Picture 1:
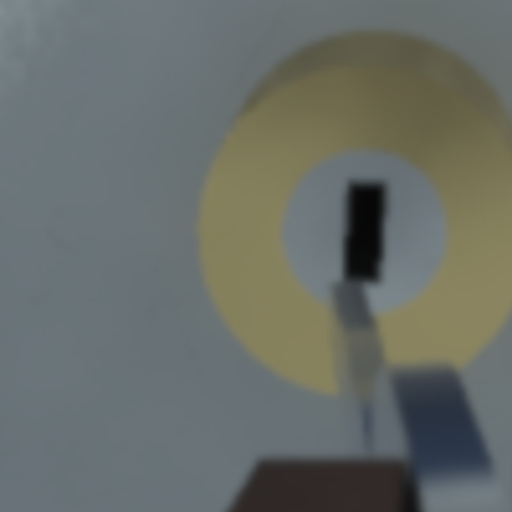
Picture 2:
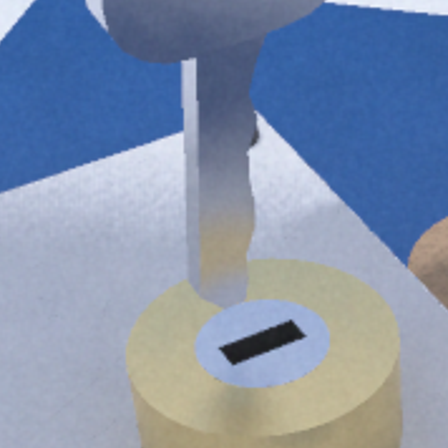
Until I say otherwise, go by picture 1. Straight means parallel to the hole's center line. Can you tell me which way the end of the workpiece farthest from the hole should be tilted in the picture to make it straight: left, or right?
Left
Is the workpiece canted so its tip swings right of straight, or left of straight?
Left
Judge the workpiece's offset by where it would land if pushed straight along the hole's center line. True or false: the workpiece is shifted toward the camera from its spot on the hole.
False
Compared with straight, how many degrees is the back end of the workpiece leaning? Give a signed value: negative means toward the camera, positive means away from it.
-2°
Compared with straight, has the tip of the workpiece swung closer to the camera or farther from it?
farther
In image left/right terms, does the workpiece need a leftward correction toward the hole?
No
